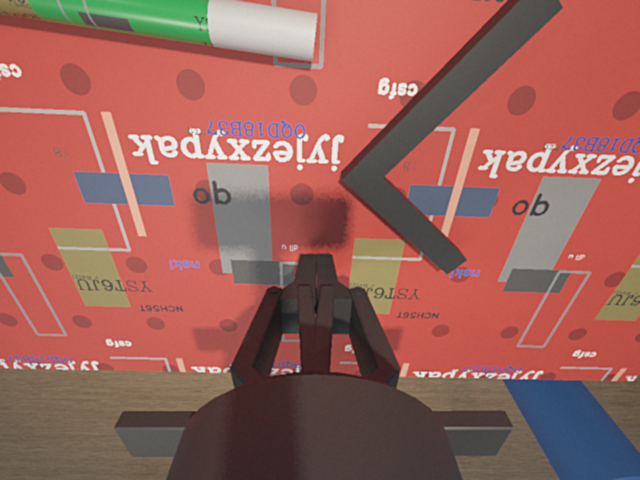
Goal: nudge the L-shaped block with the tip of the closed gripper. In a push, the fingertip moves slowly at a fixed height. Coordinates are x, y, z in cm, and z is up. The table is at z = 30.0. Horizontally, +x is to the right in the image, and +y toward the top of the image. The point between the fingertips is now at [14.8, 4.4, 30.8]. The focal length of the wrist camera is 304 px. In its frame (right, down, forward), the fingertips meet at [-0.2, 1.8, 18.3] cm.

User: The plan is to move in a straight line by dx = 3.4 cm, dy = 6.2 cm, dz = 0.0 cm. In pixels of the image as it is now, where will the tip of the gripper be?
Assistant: [384, 169]

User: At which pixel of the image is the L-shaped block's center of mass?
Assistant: [425, 159]

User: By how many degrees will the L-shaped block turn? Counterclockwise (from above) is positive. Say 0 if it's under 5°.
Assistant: -14
